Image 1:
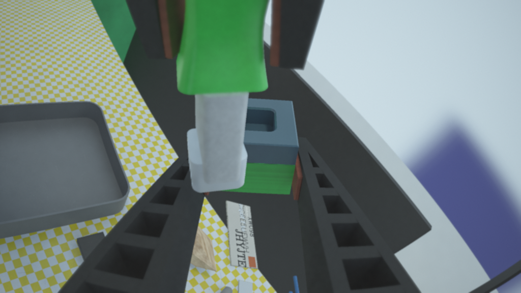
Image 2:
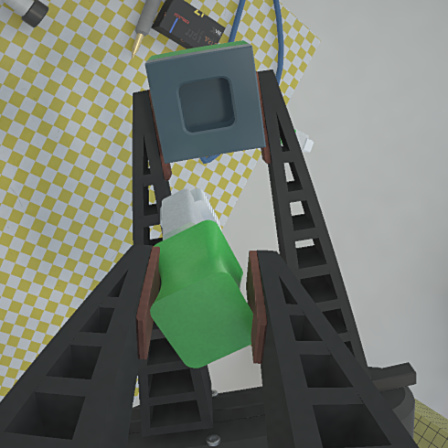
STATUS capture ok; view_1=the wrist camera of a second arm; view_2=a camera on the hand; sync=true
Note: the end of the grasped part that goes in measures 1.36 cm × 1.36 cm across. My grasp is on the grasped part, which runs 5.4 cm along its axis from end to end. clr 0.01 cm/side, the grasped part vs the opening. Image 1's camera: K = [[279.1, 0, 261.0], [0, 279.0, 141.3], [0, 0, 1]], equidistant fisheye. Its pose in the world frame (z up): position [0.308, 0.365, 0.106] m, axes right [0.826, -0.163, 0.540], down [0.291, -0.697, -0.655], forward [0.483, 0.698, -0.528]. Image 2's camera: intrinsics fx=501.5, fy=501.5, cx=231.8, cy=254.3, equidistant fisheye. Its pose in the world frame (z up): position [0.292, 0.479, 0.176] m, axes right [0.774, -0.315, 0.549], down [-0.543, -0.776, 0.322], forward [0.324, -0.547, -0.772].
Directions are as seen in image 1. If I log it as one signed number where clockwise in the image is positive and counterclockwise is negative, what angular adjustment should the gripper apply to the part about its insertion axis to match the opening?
17°

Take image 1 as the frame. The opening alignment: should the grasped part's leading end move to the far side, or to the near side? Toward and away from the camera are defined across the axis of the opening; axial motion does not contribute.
Far side
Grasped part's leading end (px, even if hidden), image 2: (189, 215)
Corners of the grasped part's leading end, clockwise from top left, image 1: (189, 158), (233, 154), (243, 187), (194, 193)
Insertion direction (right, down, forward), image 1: [-0.06, 0.78, 0.63]

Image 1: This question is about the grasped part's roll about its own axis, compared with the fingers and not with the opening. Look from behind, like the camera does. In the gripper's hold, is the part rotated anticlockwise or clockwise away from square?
It's rotated anticlockwise by 29 degrees.

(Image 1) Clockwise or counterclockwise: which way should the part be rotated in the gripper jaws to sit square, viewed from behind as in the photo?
Clockwise
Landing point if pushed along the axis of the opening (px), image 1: (215, 177)

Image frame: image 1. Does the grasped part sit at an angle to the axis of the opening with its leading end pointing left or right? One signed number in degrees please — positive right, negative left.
-4

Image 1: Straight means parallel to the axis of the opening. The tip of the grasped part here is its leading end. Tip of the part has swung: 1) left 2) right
1
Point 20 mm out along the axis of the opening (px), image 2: (209, 121)
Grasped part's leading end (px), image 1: (215, 172)
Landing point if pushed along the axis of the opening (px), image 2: (189, 212)
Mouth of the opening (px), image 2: (207, 105)
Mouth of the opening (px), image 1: (255, 118)
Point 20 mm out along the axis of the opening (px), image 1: (258, 67)
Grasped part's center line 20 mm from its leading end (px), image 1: (216, 110)
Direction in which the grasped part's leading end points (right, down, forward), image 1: [-0.12, 0.77, 0.62]

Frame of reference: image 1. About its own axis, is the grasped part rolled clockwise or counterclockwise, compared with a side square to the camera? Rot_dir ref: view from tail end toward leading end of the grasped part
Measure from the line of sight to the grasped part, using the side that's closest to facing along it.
Counterclockwise

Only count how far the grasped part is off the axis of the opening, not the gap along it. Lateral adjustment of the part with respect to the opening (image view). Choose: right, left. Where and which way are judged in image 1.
Right

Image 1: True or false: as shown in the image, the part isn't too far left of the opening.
False
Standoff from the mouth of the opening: 2.0 mm

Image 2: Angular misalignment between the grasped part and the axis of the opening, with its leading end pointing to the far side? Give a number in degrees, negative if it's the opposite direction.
1
